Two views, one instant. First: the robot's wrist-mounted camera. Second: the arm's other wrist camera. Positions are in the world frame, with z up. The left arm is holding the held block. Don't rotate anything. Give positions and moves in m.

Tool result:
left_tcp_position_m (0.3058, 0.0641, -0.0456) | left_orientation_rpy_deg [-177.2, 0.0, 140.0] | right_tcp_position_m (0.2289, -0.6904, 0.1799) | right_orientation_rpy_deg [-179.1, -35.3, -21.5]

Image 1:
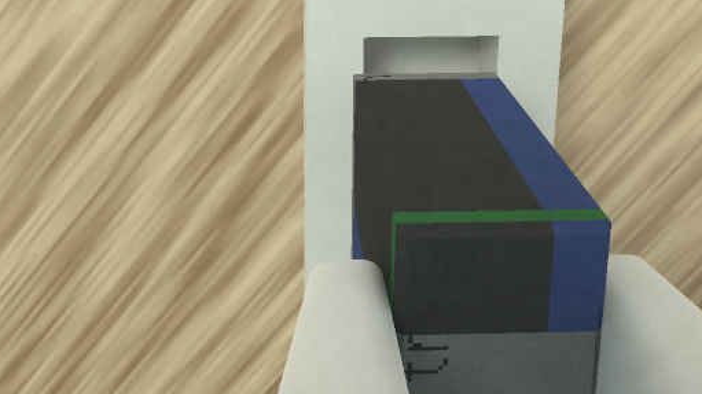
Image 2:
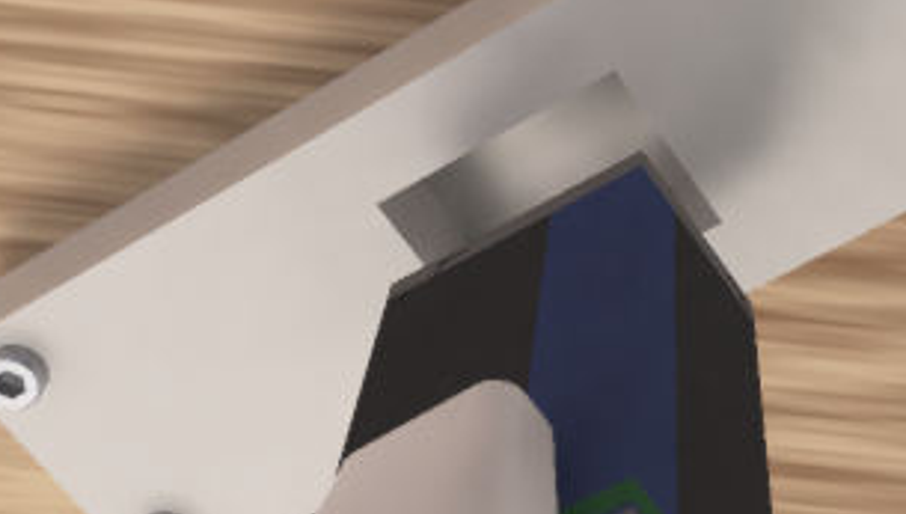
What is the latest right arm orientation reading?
[-179.1, -35.3, -21.5]
